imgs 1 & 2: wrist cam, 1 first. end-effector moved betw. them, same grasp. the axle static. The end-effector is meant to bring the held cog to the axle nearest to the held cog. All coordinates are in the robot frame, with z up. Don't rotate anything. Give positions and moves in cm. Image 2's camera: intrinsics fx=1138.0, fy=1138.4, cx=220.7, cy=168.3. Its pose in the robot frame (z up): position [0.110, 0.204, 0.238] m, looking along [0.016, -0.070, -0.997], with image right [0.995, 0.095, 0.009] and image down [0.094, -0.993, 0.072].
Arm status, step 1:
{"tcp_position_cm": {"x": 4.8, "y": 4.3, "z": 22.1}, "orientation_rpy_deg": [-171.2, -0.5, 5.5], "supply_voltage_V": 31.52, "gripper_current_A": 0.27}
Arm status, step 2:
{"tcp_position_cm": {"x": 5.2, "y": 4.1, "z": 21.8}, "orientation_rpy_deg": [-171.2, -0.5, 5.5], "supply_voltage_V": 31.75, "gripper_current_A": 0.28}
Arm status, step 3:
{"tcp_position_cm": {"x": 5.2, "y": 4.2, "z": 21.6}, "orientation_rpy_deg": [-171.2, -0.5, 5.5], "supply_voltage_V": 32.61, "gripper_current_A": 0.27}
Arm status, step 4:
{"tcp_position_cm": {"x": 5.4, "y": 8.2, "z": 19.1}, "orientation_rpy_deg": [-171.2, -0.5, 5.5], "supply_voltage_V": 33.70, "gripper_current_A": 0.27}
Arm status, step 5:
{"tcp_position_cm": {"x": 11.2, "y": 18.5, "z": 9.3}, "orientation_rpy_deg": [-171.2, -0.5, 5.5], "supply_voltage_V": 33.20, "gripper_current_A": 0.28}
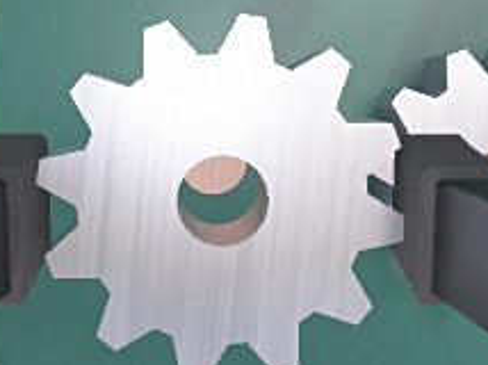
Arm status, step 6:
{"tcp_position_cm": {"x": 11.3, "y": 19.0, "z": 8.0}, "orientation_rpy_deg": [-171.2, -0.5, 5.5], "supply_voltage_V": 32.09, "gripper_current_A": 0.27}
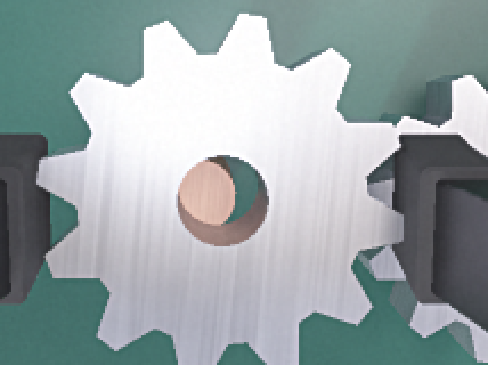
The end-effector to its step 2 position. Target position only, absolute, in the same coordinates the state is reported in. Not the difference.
{"x": 5.2, "y": 4.1, "z": 21.8}
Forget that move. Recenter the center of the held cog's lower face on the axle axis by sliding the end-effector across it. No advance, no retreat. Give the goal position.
{"x": 11.0, "y": 18.8, "z": 8.0}
